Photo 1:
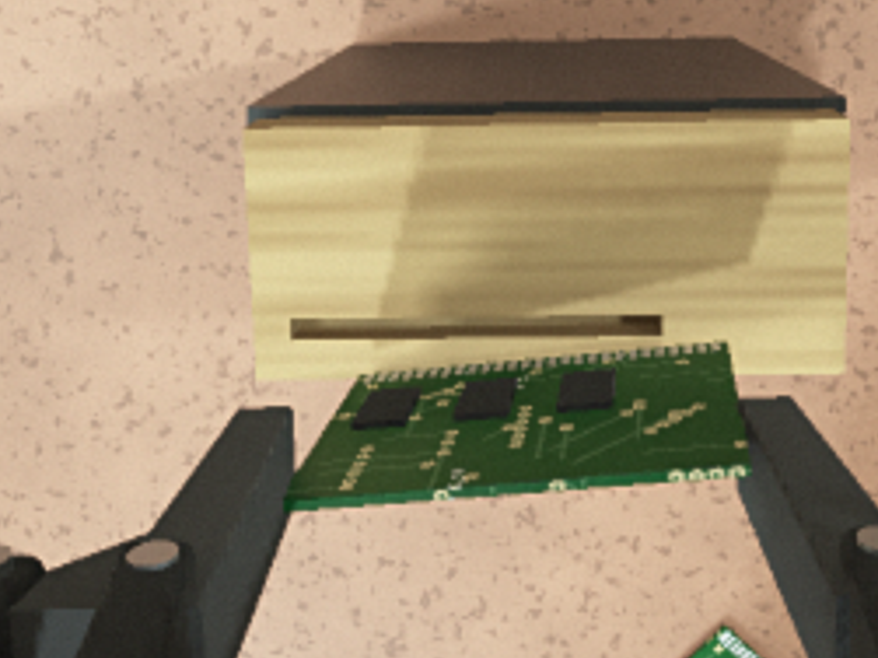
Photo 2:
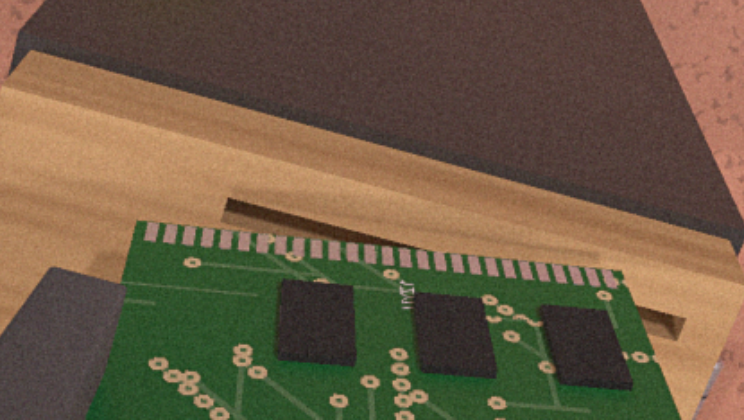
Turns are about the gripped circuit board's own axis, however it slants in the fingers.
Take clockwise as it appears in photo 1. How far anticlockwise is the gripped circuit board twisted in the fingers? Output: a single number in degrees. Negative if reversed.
7
